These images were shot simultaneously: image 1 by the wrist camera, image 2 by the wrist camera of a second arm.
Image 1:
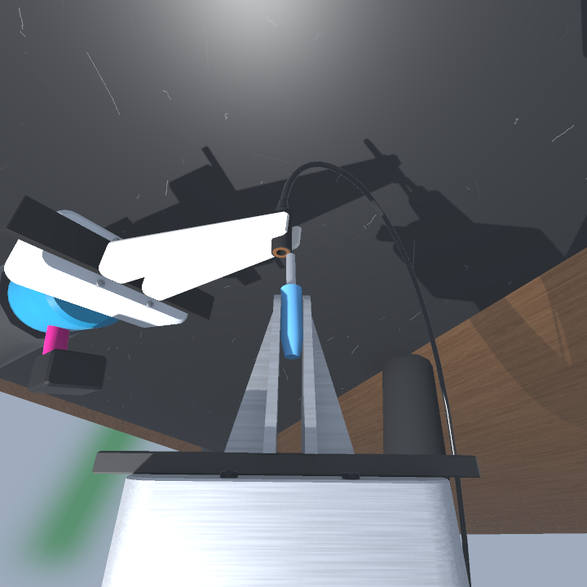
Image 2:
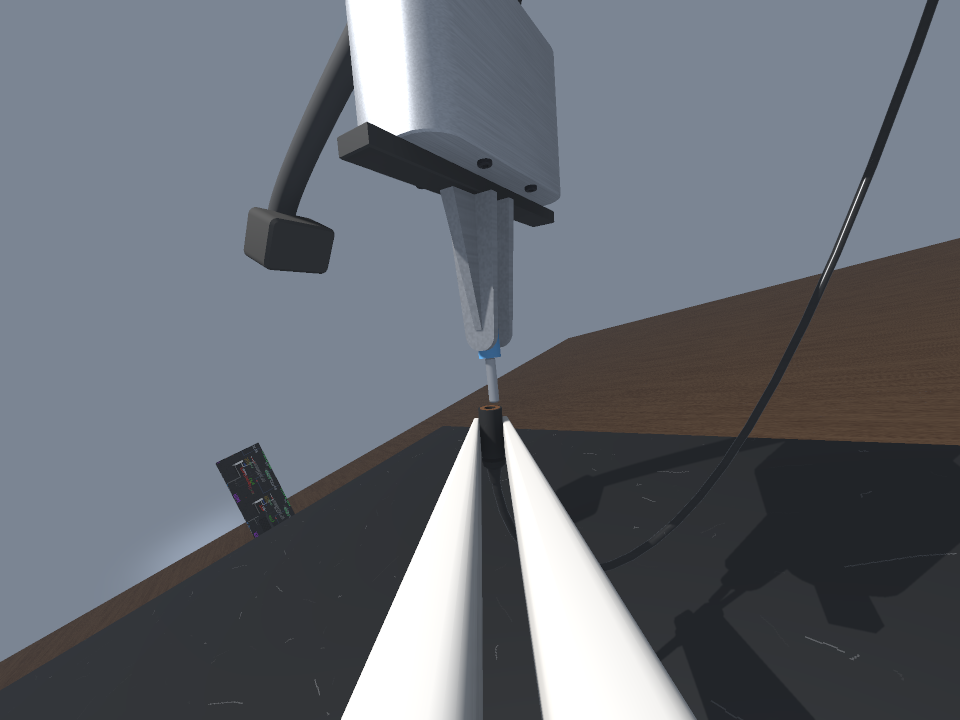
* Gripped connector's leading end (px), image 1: (290, 254)
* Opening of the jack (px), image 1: (281, 252)
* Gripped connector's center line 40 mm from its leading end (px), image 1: (292, 339)
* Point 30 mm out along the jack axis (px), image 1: (279, 314)
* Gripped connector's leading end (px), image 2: (494, 402)
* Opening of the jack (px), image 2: (489, 407)
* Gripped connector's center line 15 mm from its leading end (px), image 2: (490, 365)
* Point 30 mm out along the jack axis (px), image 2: (484, 331)
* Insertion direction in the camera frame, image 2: [0.07, 0.99, 0.10]
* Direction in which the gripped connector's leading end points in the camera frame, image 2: [0.10, 0.99, 0.05]
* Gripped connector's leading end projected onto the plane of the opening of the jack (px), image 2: (494, 405)
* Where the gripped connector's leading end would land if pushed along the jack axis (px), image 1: (290, 252)

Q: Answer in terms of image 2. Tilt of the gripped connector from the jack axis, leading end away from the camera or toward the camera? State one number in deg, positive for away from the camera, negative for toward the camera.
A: -3.0

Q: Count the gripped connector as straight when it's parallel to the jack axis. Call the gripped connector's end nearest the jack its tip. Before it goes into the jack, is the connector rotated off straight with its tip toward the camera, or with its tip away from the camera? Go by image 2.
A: It's rotated with its tip toward the camera.

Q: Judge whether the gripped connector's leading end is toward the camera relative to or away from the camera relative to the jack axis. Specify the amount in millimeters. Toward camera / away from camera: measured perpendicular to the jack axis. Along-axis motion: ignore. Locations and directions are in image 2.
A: Away, 3.7 mm

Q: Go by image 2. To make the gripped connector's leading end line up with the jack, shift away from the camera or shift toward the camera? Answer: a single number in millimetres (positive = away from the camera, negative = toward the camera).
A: -3.7
